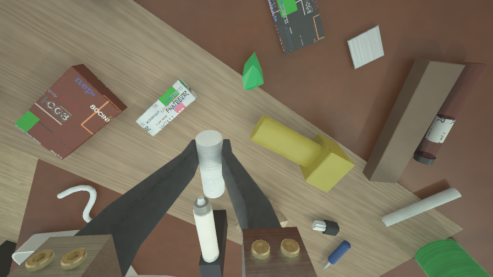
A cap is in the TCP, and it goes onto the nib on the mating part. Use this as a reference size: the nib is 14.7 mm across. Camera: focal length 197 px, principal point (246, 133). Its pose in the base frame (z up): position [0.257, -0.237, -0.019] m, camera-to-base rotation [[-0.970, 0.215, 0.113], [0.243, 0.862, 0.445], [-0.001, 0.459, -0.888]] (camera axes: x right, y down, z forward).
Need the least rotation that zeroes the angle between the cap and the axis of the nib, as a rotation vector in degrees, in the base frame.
[10, -2, 4]
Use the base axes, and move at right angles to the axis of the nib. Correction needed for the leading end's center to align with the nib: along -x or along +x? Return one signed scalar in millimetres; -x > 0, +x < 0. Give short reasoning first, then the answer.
Move right ≈ -12.7 mm, along [-0.94, 0.21, -0.28]
Move to the far side ≈ 6.0 mm, along [0.27, -0.06, -0.96]
x: -12.7 × -0.94 + 6.0 × 0.27 = 13.6 mm
=> -13.6
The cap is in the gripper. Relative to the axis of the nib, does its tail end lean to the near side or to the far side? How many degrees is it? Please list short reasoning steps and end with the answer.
If it were straight, the cap would be seen about 48° from end-on
It's seen about 37° from end-on
Its tail end leans 48 - 37 = 11° to the near side, so its leading end points to the far side
=> 11° to the near side
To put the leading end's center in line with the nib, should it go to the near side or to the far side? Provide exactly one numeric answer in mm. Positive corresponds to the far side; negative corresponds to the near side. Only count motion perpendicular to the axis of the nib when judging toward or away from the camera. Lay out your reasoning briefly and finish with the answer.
Leading end at (214, 189), nib at (200, 197)
Gap along the axis ≈ 11.5 mm
Pushed straight on, it lands at (215, 199)
Its miss has a component of 4.8 px to the near side
Scale that way ≈ 0.81 px/mm
Offset = 4.8 / 0.81 = 5.9 mm
=> +5.9
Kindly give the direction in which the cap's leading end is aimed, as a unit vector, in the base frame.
[0.27, 0.95, -0.17]
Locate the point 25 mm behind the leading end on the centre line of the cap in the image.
(212, 169)
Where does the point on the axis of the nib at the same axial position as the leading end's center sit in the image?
(198, 187)
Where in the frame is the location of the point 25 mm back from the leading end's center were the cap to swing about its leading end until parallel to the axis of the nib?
(210, 165)
